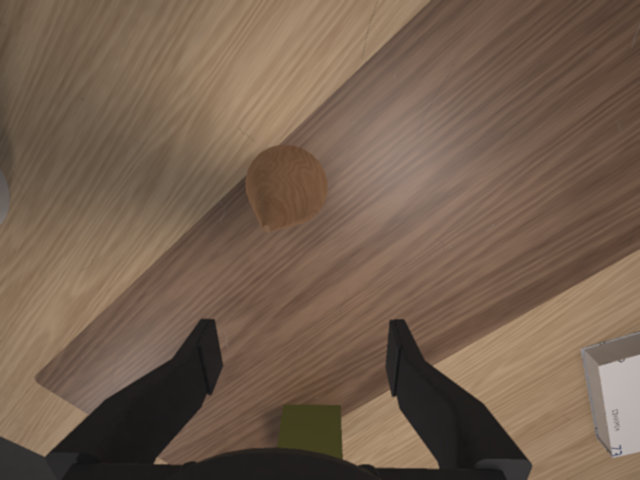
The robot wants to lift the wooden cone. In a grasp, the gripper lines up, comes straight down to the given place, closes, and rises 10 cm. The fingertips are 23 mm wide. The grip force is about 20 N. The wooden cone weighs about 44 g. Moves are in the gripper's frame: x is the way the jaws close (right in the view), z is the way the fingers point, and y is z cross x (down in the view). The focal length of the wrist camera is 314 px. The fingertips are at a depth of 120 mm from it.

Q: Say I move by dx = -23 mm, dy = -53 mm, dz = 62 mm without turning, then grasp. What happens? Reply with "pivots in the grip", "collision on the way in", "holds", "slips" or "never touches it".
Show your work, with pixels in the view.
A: Open fingertips: (197, 171) and (325, 169)
Their height above the table: 60 mm
Way in: clear.
Between the pads: nothing. They close 4 mm to the side of it.
Answer: never touches it

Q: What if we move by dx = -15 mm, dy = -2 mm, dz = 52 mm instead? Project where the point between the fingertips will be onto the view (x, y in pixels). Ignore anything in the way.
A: (282, 271)

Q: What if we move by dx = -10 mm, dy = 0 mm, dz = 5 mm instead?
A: (277, 334)
